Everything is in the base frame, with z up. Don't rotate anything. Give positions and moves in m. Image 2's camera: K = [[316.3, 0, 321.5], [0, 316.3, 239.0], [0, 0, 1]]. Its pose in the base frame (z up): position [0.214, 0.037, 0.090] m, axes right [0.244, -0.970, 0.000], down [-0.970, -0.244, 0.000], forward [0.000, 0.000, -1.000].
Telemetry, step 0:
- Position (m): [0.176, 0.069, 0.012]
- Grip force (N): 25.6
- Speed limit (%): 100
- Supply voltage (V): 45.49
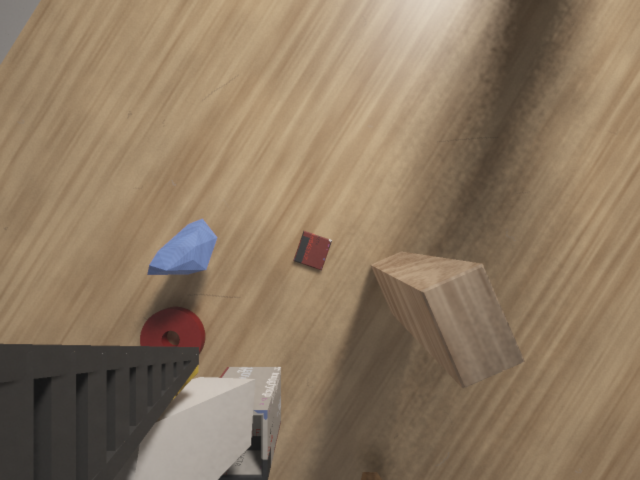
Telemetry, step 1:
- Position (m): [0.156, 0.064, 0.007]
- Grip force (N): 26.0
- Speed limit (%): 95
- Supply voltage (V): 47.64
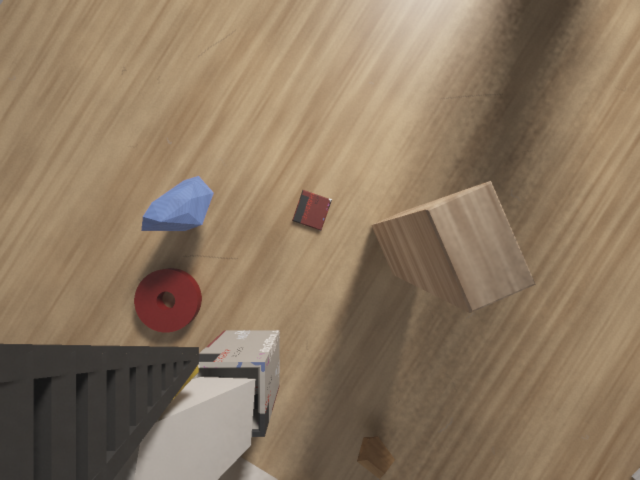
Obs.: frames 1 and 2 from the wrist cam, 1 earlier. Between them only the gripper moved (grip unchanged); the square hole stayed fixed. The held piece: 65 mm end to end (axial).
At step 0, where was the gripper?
[0.176, 0.069, 0.012]
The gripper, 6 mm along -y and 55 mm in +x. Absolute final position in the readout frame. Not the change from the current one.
[0.211, 0.058, 0.007]
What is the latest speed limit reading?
95%
